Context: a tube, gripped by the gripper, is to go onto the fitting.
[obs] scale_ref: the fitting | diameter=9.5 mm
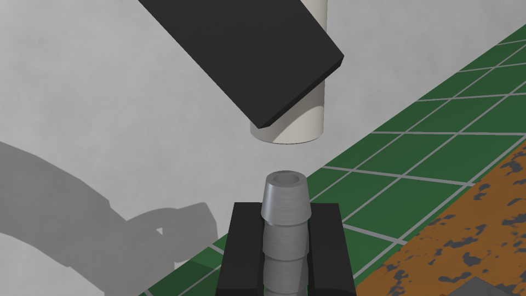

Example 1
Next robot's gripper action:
It's lined up and straight, so push it straight on.
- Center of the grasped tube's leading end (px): (286, 131)
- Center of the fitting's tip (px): (286, 178)
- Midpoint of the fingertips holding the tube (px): (291, 78)
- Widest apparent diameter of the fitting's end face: 40 px
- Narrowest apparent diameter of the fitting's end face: 17 px
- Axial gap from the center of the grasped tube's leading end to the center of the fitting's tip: 0.9 cm
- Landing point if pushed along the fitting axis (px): (286, 178)
